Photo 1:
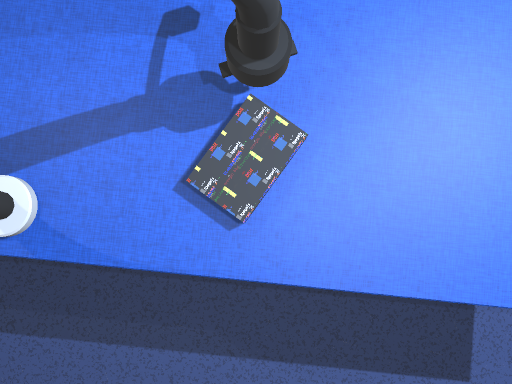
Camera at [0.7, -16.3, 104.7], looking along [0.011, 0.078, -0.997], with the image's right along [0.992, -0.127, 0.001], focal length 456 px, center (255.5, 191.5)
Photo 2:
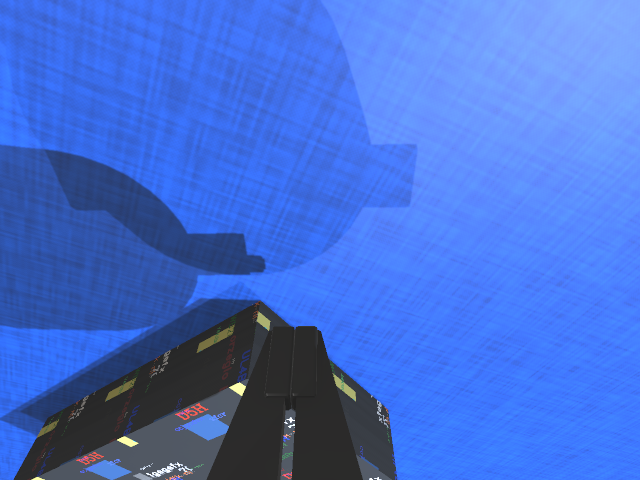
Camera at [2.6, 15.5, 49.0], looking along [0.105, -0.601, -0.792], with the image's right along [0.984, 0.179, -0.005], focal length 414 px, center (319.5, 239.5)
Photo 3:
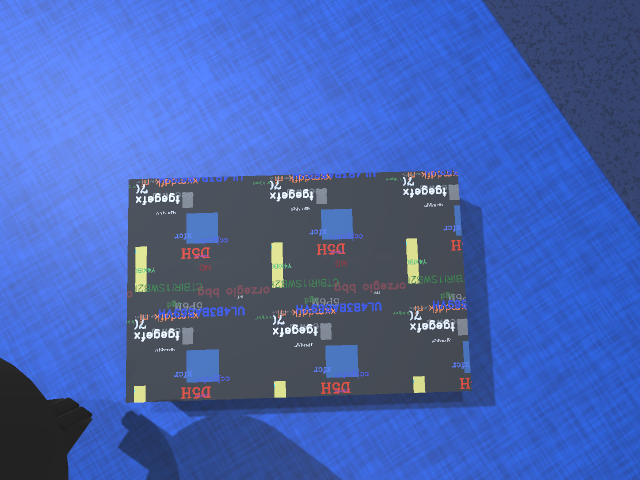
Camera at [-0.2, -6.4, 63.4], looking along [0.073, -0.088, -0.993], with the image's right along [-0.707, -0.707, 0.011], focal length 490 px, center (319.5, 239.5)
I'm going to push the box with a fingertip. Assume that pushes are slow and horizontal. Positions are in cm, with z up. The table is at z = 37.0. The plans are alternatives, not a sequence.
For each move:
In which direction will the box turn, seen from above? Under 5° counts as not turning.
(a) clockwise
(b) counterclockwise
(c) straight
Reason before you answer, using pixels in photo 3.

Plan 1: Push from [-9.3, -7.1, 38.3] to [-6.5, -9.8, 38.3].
Center of mass: [298, 283]
Path: [453, 415] to [449, 336]
Looking along the push, its line passes 7.6 cm right of the center of mass.
Pushing on the right turns it counterclockwise.
Answer: b

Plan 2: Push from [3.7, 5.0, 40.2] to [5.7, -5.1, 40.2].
Center of mass: [298, 283]
Path: [75, 412] to [206, 226]
Looking along the push, its line passes 5.1 cm left of the center of mass.
Pushing on the left turns it clockwise.
Answer: a
